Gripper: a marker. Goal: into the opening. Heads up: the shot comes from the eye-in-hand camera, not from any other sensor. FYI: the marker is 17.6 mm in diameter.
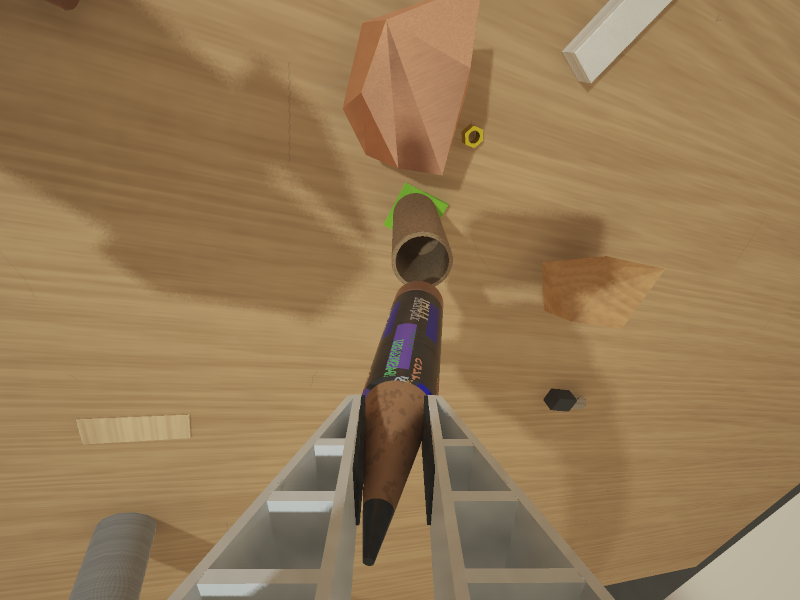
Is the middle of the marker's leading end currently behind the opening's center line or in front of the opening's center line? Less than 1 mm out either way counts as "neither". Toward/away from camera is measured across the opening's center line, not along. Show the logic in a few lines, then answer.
Leading end at (418, 302), opening at (422, 261)
Gap along the axis ≈ 20.9 mm
Pushed straight in, it lands at (416, 279)
Its miss has a component of 16.5 px away from the viewer
Scale that way ≈ 2.3 px/mm
Offset = 16.5 / 2.3 = 7.2 mm
Final answer: behind
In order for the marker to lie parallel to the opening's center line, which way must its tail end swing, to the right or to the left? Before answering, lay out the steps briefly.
Leading end at (418, 302)
50 mm back along its center line: (402, 385)
If it were straight, that would be at (428, 395)
The difference has a component of 24.1 px to the left
At about 4.07 px/mm, that's 24.1 / 4.07 = 5.9 mm
Its tail end leans asin(5.9 / 50) = 7° that way, so its leading end points to the right
Final answer: right
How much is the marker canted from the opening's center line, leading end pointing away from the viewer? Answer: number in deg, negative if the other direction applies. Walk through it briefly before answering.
Leading end at (418, 302)
50 mm back along its center line: (402, 385)
If it were straight, that would be at (428, 395)
The difference has a component of 11.8 px toward the viewer
At about 3.23 px/mm, that's 11.8 / 3.23 = 3.7 mm
Its tail end leans asin(3.7 / 50) = 4° that way, so its leading end points away from the viewer
Final answer: +4
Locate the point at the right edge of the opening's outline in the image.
(448, 258)
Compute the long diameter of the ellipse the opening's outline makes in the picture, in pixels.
53 px
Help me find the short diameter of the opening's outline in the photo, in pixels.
49 px
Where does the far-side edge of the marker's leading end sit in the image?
(421, 322)
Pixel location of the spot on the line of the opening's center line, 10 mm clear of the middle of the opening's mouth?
(423, 271)
